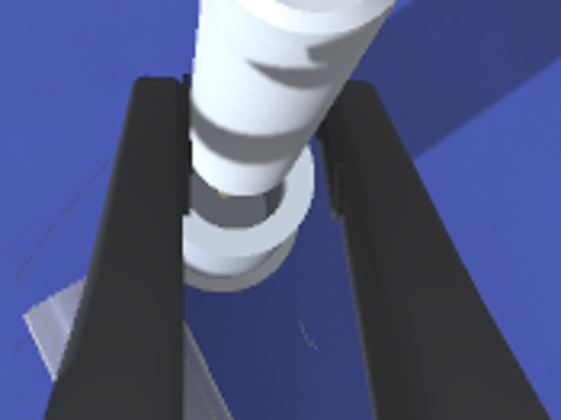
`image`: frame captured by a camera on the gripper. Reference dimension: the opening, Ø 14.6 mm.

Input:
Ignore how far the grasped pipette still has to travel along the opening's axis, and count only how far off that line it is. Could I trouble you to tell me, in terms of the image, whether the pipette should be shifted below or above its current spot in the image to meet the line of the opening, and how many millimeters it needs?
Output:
Above, 2.3 mm
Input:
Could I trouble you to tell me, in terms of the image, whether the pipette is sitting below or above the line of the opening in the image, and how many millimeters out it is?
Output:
Below, 2.3 mm
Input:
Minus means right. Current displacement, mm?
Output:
1.4 mm
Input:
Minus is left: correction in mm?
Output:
1.4 mm
